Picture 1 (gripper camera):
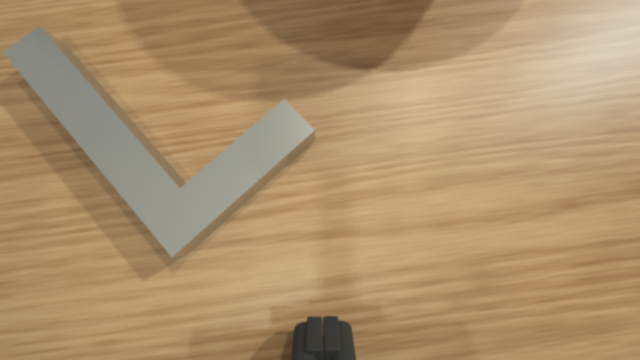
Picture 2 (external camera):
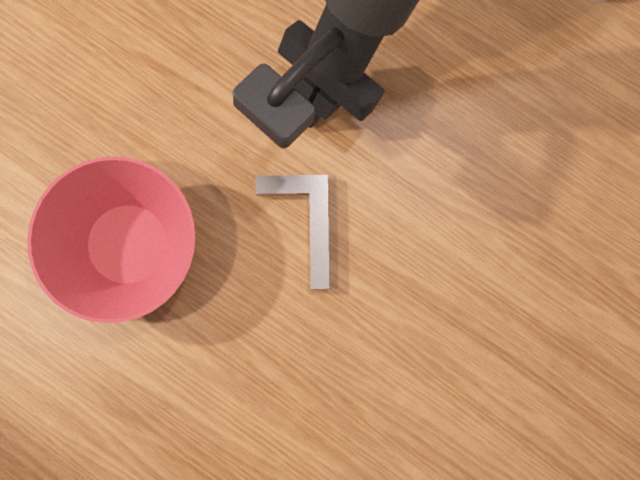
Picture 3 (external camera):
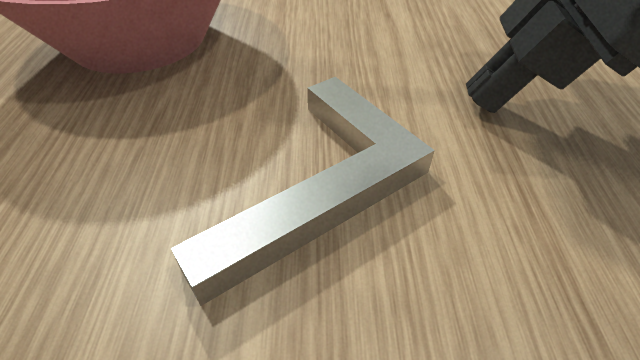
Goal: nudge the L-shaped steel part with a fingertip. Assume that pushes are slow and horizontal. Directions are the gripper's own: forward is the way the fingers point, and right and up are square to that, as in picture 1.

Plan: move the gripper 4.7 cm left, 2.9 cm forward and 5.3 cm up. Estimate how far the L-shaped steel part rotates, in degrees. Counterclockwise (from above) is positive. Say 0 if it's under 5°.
0
